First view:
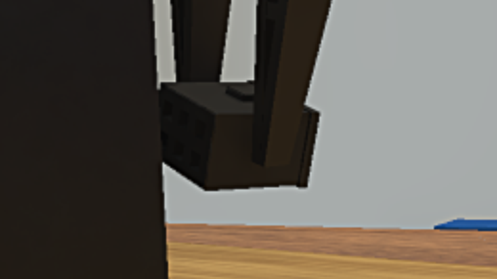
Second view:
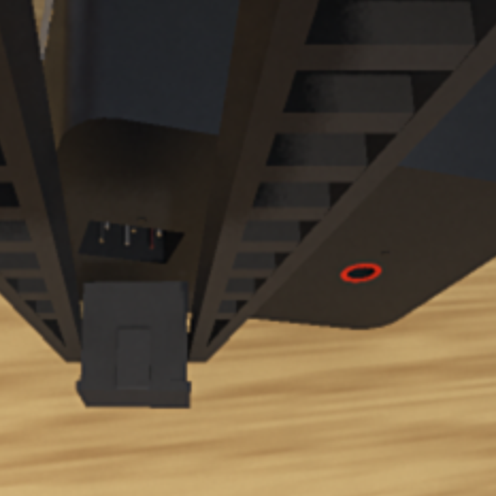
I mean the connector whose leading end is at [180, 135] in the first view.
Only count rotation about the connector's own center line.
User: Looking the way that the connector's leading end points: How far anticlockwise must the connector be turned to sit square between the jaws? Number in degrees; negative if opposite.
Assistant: -4
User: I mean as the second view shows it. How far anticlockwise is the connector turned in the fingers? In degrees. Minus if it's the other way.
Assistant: 4
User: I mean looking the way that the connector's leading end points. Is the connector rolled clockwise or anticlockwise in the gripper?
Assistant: Anticlockwise
